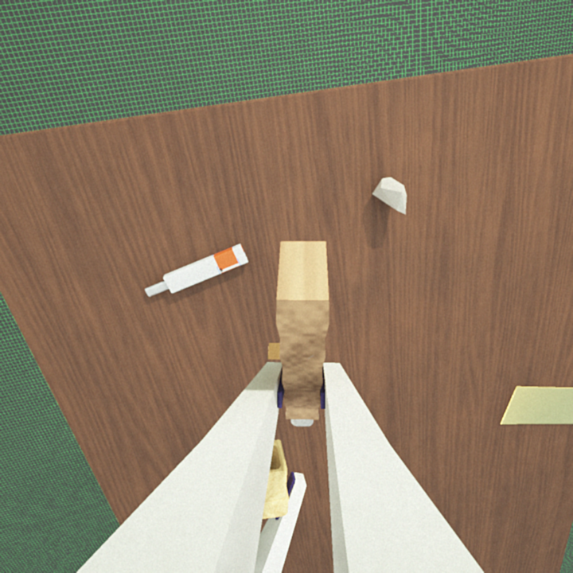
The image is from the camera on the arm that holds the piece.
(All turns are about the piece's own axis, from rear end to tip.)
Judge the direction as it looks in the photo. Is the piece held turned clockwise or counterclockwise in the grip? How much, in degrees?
counterclockwise, 1 degree
